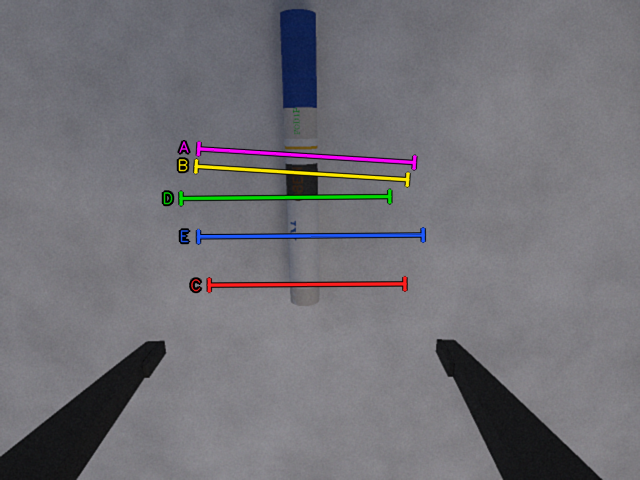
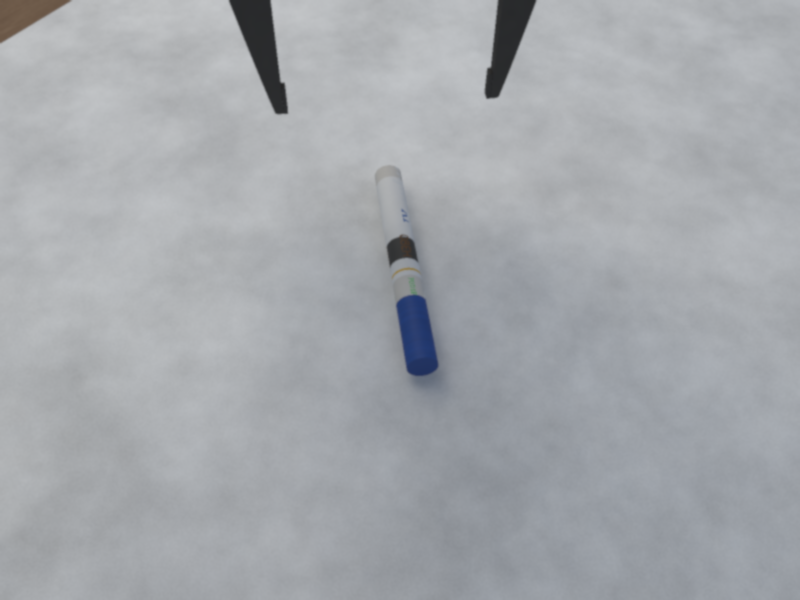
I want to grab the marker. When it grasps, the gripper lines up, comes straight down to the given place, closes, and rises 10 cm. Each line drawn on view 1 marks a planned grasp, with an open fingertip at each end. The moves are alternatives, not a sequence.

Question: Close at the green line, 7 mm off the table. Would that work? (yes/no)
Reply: yes

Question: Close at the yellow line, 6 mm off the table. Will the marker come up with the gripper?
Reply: Yes.

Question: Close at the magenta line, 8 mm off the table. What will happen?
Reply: It's held firmly, and lifts cleanly.
